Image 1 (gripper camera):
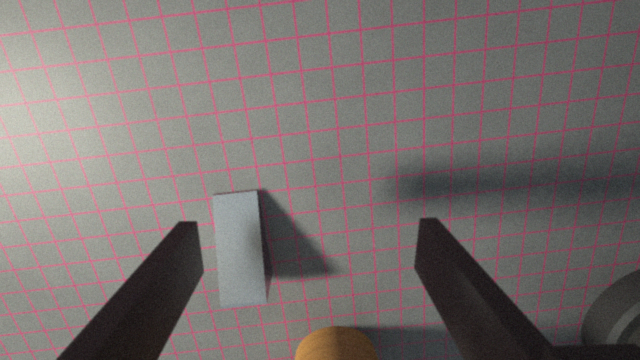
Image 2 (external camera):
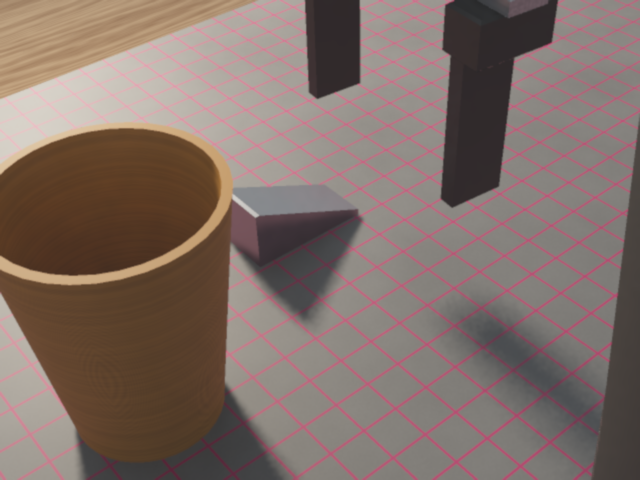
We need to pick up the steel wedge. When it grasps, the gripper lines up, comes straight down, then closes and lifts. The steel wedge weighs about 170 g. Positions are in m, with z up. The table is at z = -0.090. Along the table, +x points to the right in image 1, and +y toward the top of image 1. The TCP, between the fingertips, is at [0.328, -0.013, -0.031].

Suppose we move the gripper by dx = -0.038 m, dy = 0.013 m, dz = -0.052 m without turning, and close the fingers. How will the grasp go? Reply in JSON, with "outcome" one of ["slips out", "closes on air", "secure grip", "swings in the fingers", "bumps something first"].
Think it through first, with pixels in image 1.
Open fingertips: [157, 172] and [315, 171]
Their height above the table: 0.007 m
Way in: clear.
Between the pads: nothing. They close 0.010 m to the side of it.
Answer: {"outcome": "closes on air"}

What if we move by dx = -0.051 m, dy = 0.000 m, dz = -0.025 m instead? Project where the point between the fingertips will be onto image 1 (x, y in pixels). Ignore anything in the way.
[196, 219]

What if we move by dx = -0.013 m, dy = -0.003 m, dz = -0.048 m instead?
[285, 203]

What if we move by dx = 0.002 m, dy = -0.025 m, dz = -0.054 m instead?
[313, 234]

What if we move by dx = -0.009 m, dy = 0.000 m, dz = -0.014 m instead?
[289, 228]
